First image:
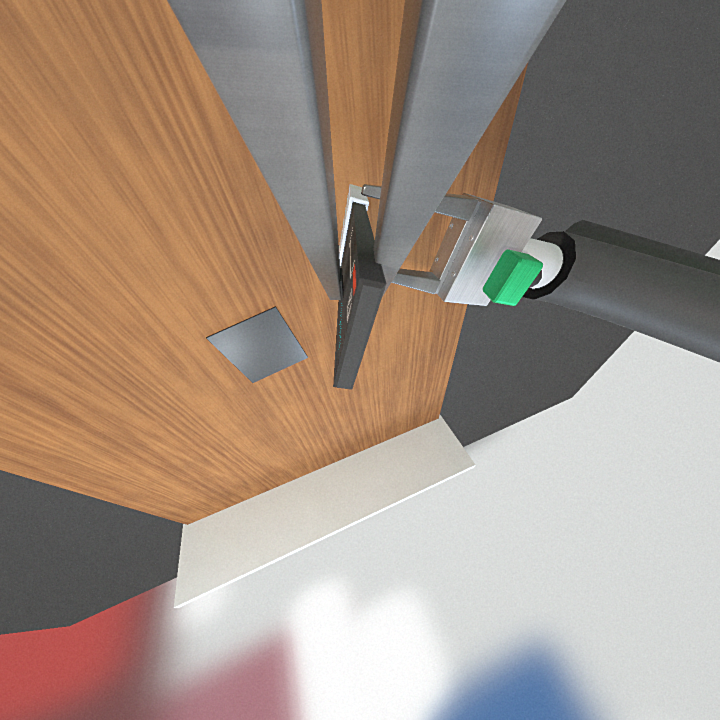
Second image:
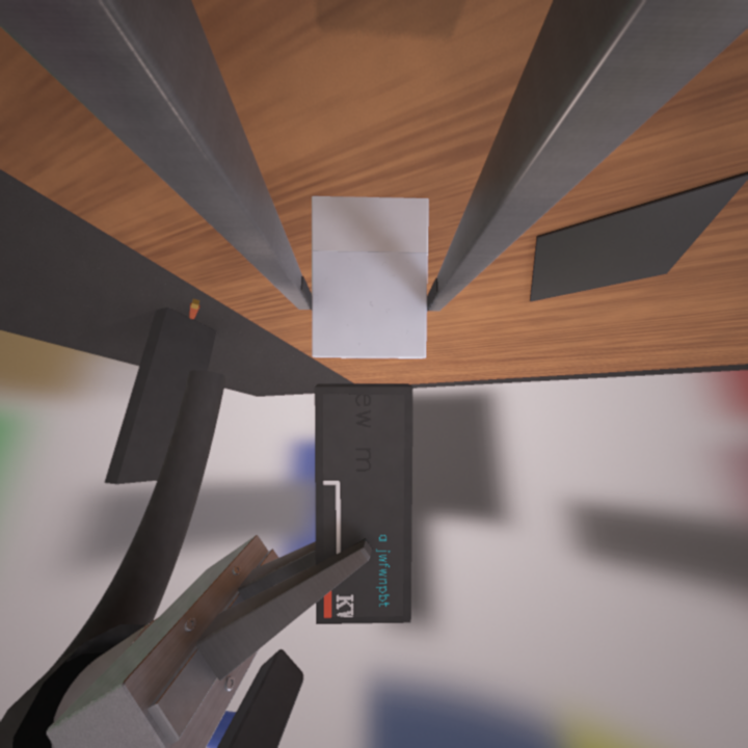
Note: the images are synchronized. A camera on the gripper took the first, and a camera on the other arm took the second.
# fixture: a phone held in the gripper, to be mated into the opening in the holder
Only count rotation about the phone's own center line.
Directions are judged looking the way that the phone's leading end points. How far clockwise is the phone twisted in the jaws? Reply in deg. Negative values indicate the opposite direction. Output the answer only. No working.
11
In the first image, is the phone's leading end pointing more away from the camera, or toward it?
away
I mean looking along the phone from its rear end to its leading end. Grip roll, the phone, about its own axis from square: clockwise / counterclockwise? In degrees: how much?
clockwise, 11°
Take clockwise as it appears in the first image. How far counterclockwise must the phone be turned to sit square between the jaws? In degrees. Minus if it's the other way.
11
